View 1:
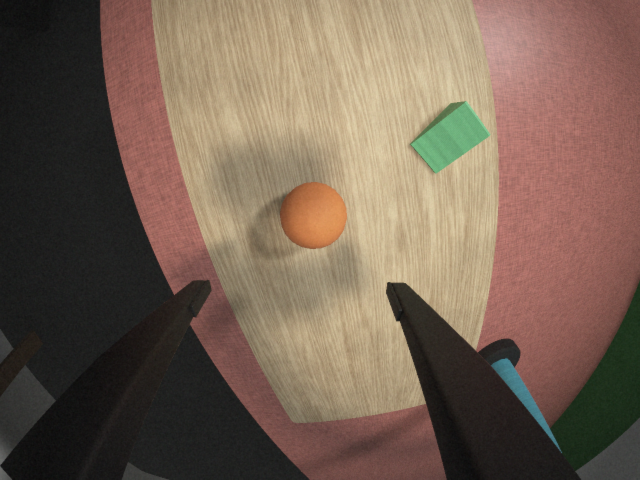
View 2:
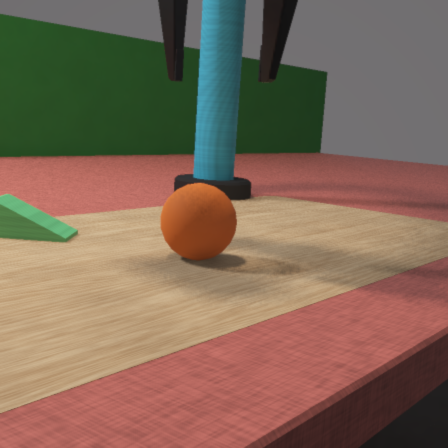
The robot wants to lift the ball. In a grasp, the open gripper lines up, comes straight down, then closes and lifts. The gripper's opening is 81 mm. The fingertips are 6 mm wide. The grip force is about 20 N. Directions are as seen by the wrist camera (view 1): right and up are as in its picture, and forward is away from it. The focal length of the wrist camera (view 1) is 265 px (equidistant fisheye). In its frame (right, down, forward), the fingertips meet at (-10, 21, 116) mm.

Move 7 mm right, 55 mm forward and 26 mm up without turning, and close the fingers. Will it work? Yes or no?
No

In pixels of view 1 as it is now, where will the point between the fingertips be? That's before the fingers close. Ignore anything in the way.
(315, 232)

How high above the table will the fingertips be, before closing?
54 mm

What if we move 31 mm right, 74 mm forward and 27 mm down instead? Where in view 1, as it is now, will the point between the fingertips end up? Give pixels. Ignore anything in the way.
(348, 305)

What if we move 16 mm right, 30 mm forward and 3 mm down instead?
(330, 283)
